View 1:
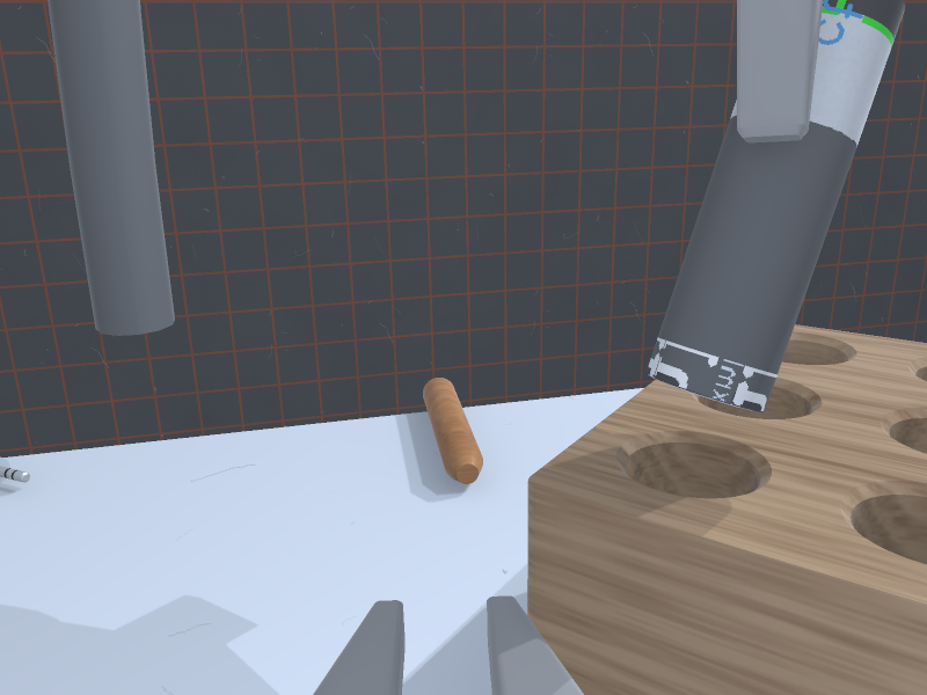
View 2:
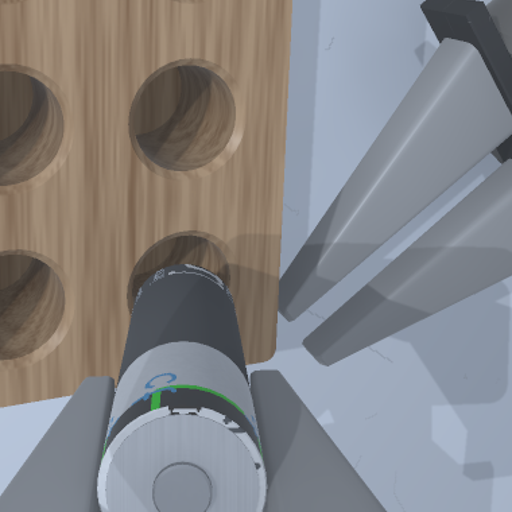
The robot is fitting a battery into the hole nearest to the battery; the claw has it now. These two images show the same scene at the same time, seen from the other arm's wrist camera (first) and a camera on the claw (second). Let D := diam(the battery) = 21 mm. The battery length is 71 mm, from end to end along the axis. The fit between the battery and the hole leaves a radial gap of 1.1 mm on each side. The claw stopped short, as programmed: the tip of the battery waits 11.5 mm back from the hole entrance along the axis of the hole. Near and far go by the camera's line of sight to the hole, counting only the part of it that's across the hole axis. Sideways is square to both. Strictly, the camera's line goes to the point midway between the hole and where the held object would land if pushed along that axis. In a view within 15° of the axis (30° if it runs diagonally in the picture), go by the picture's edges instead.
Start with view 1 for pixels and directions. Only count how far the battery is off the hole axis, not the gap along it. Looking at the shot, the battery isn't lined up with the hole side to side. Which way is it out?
Right
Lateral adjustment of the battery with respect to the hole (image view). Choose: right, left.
Left
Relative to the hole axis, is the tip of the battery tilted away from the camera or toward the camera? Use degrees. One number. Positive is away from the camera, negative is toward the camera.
-17
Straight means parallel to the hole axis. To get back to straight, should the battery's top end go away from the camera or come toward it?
Toward
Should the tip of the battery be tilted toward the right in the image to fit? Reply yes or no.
yes
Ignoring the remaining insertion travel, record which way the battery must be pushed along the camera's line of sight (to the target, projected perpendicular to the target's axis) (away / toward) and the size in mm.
Toward, 4.2 mm
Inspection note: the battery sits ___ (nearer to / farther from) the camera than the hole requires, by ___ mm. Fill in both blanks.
Farther from, 4.2 mm
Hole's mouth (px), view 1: (692, 461)
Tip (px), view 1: (703, 393)
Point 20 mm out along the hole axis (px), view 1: (700, 354)
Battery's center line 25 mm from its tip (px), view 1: (749, 256)
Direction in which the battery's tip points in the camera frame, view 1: [-0.29, 0.95, 0.10]
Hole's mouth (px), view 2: (184, 288)
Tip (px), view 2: (184, 313)
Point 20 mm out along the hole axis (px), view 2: (219, 327)
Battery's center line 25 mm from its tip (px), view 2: (183, 357)
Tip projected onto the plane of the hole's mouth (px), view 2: (166, 291)
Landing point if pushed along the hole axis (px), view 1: (698, 452)
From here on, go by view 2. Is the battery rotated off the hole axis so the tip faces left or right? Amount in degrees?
Right, 11°
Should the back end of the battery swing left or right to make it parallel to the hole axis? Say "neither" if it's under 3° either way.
Right
